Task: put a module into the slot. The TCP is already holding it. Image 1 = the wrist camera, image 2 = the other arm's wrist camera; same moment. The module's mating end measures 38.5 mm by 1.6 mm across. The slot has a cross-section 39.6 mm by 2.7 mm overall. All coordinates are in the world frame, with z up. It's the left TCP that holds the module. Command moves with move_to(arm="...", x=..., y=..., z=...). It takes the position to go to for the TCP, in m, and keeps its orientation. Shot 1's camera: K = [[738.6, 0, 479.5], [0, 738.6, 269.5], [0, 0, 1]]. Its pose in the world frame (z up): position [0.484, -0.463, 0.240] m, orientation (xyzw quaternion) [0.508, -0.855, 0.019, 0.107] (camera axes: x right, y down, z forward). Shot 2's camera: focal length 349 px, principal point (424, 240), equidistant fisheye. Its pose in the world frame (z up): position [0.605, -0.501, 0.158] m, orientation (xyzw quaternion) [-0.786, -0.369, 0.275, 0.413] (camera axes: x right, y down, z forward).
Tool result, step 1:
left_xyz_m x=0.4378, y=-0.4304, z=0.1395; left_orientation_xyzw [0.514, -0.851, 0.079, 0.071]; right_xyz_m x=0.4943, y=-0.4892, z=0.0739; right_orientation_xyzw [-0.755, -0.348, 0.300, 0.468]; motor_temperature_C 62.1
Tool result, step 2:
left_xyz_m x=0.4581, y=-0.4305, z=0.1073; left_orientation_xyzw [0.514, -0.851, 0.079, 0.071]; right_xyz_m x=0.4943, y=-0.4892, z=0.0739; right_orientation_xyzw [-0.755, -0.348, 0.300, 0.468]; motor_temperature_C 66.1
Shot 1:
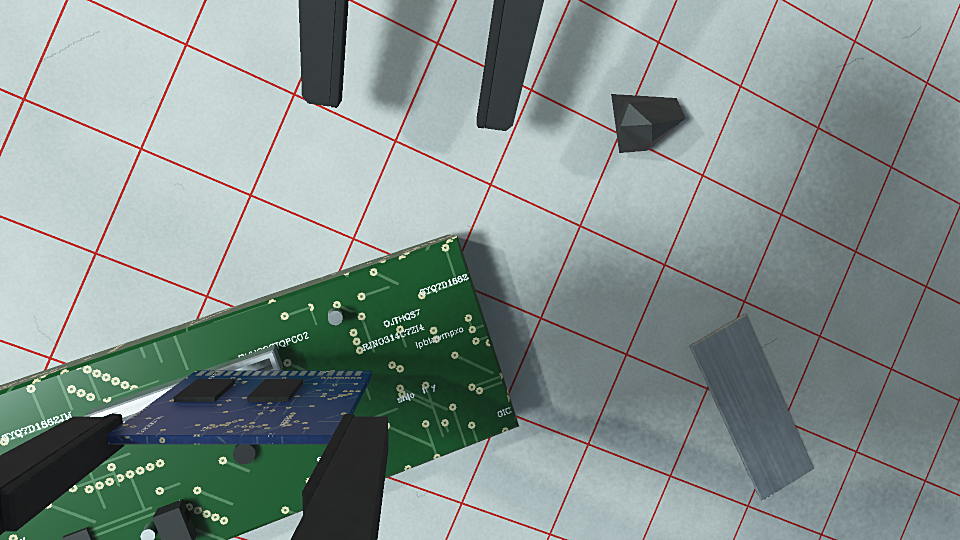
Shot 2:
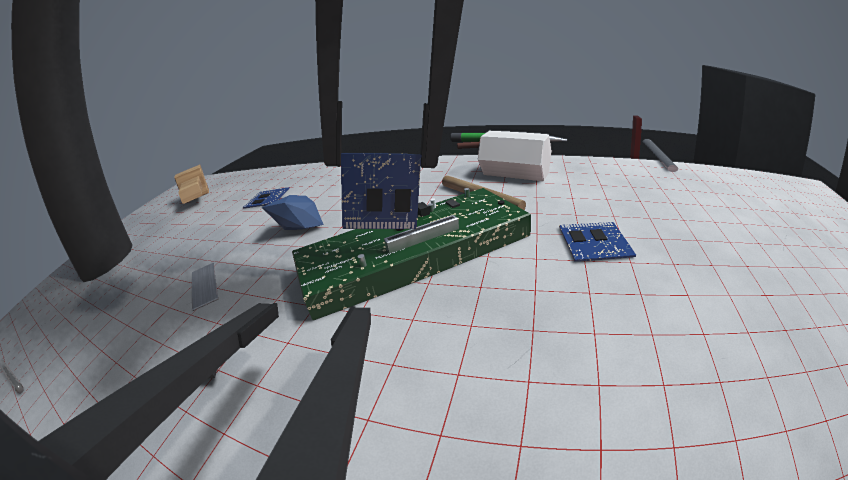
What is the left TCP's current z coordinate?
0.1073 m
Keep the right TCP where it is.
move_to(arm="right", x=0.4943, y=-0.4892, z=0.0739)
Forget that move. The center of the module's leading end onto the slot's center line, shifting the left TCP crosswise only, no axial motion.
move_to(arm="left", x=0.4640, y=-0.4088, z=0.1073)
